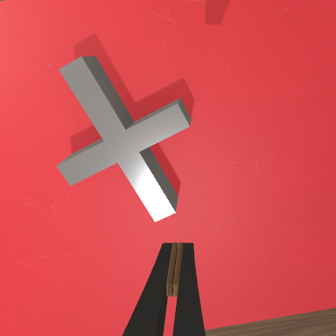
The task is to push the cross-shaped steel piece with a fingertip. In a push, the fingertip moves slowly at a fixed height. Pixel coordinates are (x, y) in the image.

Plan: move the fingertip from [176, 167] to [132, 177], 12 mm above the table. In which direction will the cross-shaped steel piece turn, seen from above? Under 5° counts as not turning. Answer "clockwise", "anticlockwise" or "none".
clockwise
